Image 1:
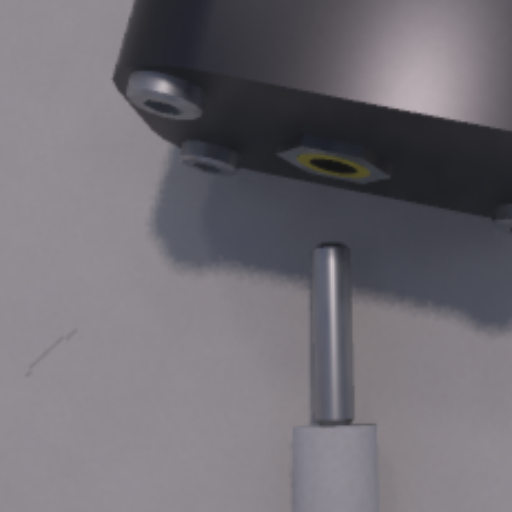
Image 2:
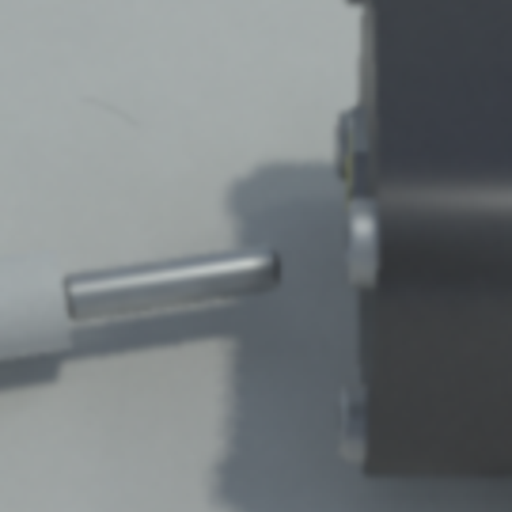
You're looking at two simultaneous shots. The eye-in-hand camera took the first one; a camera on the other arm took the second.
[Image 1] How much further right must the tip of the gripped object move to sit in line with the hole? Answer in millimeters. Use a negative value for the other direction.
-1

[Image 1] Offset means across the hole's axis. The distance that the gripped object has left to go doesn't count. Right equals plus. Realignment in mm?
-1 mm

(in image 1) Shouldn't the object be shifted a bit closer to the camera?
Yes

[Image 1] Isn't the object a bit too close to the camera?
No

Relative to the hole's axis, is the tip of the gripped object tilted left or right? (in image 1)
Left

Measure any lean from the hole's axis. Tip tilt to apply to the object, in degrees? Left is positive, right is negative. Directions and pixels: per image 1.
-13°

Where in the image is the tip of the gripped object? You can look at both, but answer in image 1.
[330, 244]

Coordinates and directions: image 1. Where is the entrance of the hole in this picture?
[333, 166]

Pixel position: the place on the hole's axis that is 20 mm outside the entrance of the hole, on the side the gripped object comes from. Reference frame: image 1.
[285, 382]

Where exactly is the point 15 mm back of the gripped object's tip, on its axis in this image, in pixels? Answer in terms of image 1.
[334, 394]

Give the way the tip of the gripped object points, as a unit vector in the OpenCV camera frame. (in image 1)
[-0.03, -0.98, 0.21]

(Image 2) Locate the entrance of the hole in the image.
[349, 173]

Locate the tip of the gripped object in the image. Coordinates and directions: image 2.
[277, 266]

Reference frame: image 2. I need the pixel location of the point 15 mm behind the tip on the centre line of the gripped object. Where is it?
[99, 293]

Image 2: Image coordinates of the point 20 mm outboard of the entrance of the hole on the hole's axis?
[99, 168]

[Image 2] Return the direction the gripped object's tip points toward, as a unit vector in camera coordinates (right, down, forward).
[0.96, -0.15, 0.22]

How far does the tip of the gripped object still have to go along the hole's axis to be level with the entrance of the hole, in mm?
6 mm

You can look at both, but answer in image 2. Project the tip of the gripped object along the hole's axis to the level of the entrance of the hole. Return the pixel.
[345, 268]

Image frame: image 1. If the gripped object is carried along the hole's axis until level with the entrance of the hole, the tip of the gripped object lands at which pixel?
[342, 191]

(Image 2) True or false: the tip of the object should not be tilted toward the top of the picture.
True

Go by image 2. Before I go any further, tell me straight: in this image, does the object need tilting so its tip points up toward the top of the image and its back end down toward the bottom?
No

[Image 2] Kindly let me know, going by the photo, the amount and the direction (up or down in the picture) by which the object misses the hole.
Down, 8 mm
